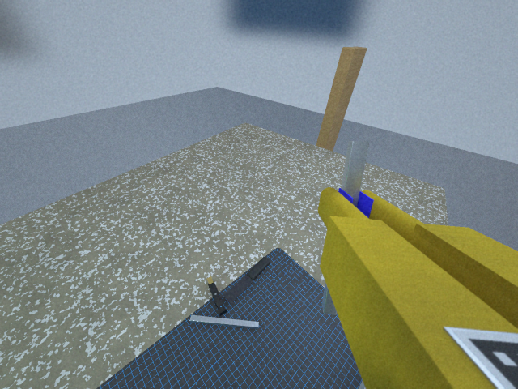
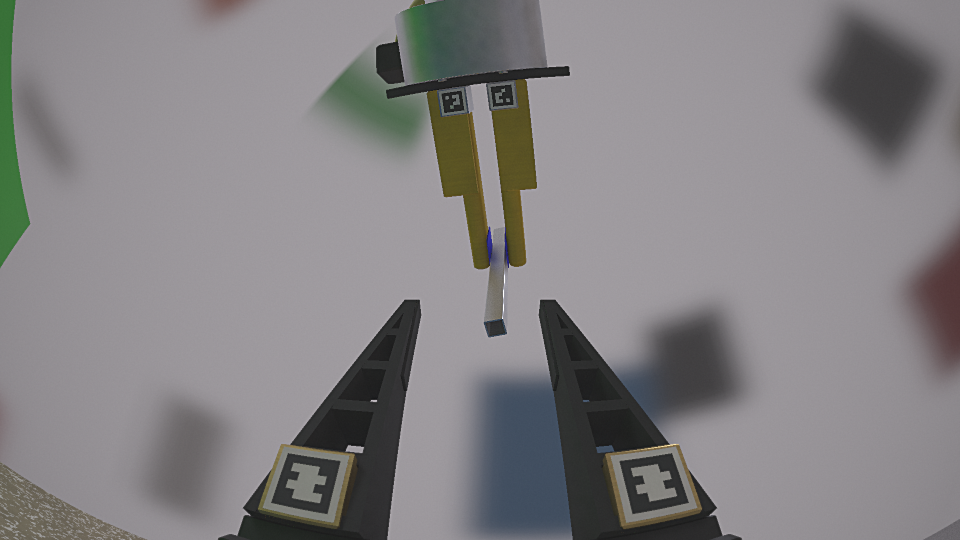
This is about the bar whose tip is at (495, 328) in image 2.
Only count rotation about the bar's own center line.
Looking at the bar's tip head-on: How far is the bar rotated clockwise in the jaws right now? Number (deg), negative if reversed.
-7.8
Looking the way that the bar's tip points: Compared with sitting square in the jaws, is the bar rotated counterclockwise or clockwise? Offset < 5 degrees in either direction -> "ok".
Clockwise
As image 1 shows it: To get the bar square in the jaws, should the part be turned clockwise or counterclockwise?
Counterclockwise
